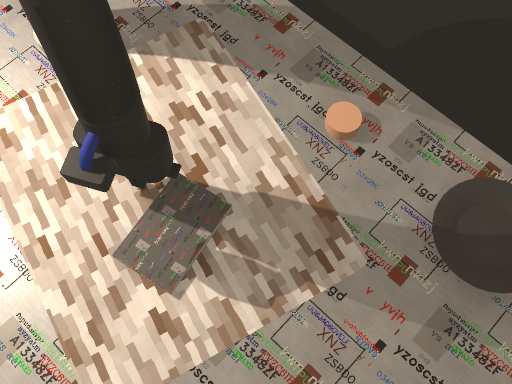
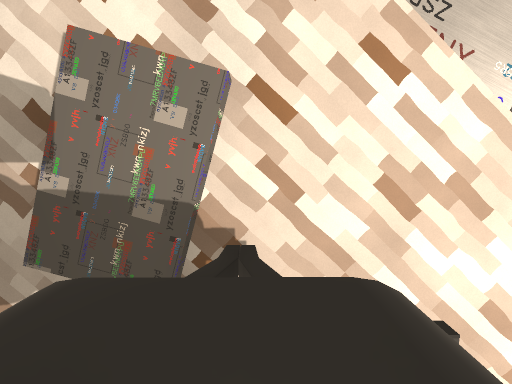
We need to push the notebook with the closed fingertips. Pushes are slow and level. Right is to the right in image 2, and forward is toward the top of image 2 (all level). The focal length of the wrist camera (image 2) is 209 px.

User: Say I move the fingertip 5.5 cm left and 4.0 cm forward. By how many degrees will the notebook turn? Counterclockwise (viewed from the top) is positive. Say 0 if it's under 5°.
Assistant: 0

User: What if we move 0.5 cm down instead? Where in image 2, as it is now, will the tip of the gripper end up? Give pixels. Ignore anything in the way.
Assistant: (241, 251)

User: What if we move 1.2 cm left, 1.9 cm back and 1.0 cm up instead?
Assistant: (218, 295)

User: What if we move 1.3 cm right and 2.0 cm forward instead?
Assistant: (263, 221)
